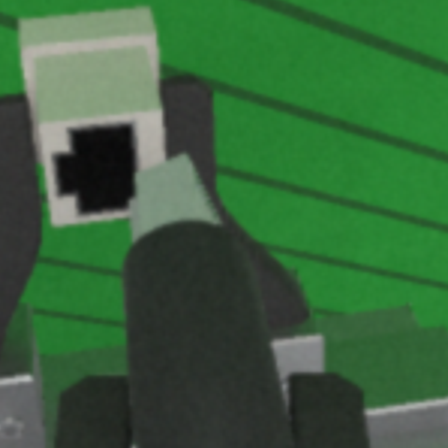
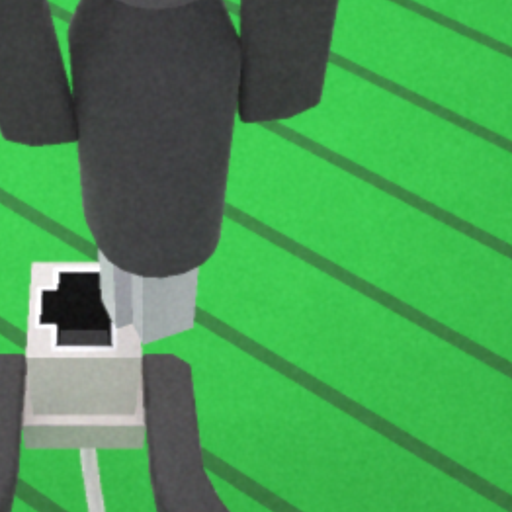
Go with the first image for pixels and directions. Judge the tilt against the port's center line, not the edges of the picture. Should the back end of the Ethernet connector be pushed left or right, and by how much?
Right, 3°
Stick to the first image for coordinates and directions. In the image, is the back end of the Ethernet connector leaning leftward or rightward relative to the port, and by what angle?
Leftward, 3°
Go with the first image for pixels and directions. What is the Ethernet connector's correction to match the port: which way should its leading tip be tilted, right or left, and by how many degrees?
Left, 3 degrees
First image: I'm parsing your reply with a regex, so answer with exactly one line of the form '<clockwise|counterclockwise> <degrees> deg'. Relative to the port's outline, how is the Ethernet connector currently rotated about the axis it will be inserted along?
counterclockwise 20 deg
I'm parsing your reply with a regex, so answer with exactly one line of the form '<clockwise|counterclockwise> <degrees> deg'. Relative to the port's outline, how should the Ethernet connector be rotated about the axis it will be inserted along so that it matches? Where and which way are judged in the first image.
clockwise 20 deg
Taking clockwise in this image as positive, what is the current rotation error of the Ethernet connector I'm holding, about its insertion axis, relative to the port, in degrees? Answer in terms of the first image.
-20°
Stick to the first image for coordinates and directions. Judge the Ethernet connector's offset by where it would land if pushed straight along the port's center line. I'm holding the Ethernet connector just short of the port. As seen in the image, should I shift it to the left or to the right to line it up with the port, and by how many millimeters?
To the left, 8.0 mm
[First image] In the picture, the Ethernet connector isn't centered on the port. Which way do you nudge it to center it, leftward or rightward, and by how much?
Leftward, 8.0 mm
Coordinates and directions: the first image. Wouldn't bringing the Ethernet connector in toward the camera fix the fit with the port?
Yes
